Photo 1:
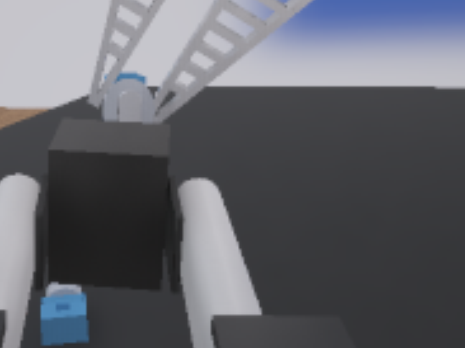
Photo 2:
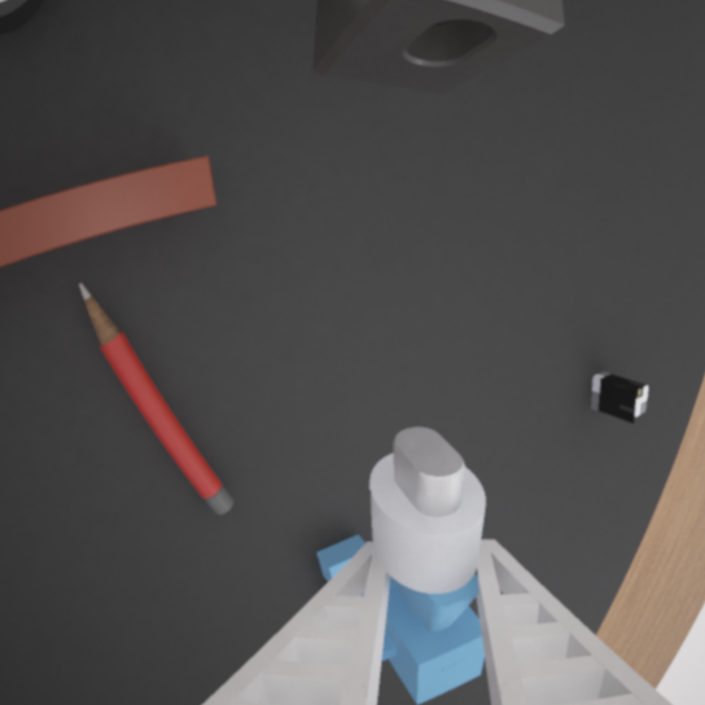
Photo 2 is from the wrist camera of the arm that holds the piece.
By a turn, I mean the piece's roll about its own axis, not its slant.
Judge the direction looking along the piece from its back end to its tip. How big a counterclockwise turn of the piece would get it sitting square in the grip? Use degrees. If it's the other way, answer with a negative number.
+29

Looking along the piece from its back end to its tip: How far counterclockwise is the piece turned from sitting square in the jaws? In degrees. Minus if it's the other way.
-29
